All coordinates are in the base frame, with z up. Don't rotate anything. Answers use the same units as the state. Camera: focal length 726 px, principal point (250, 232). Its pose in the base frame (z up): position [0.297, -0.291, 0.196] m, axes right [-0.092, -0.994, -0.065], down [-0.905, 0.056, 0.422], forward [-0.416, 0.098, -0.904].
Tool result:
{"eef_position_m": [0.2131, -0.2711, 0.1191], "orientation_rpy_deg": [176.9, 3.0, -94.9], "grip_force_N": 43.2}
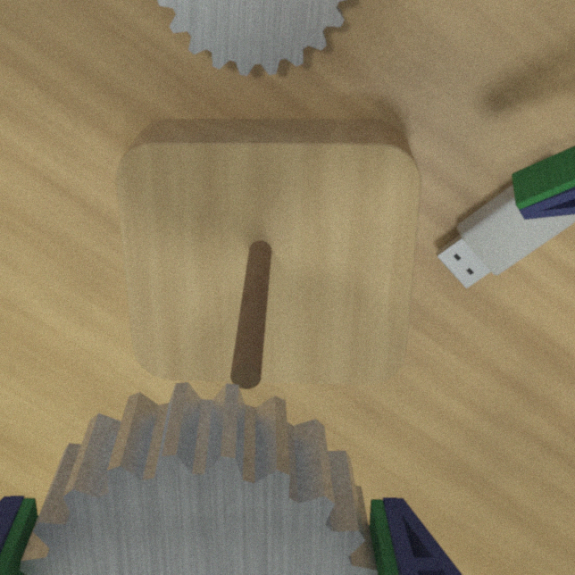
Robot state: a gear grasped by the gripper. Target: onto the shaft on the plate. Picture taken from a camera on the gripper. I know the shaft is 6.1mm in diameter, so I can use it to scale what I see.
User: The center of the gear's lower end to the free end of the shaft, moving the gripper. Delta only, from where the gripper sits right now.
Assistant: [-0.0004, -0.0034, -0.0352]

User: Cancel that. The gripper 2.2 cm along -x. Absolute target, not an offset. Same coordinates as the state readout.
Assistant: [0.1911, -0.2711, 0.1191]
